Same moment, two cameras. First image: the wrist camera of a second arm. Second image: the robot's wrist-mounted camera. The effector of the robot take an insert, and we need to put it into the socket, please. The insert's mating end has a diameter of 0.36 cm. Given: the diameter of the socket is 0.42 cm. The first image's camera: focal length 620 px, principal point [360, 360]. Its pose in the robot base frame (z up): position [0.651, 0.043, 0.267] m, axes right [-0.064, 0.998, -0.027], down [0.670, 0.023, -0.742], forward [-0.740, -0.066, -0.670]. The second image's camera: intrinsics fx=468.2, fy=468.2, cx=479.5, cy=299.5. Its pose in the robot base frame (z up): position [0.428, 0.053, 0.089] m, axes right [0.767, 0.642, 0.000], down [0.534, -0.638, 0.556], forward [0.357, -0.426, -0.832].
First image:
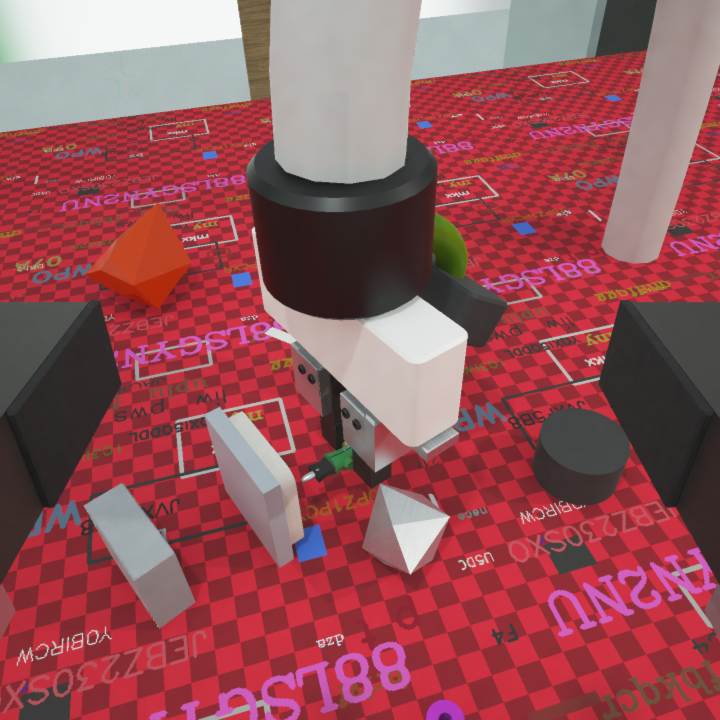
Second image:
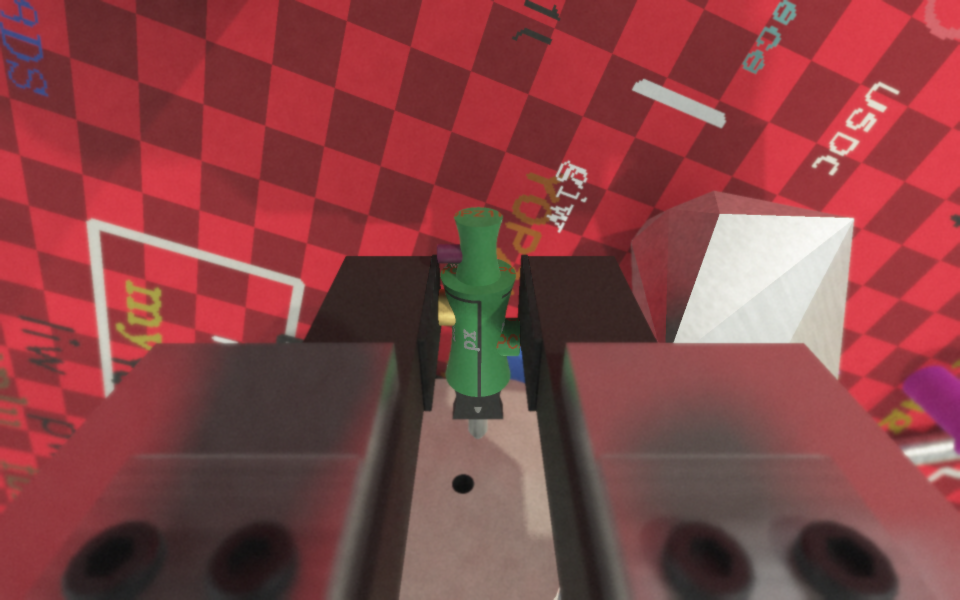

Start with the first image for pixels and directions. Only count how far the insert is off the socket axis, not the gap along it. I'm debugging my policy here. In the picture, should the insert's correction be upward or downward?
Upward
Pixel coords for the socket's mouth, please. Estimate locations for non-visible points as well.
[280, 482]
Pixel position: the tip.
[301, 481]
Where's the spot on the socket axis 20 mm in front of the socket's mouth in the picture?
[316, 461]
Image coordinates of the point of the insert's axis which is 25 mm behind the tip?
[345, 456]
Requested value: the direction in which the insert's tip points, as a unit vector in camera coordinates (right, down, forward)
[-0.81, 0.41, -0.42]
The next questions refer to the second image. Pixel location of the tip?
[477, 435]
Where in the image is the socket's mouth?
[463, 483]
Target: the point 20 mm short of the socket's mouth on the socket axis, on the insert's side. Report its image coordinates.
[460, 413]
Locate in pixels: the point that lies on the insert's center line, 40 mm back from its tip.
[478, 251]
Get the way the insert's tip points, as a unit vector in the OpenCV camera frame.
[0.00, 0.83, 0.56]
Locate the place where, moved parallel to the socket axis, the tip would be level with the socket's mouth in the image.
[477, 466]
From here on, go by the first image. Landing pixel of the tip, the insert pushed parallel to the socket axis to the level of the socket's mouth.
[284, 491]
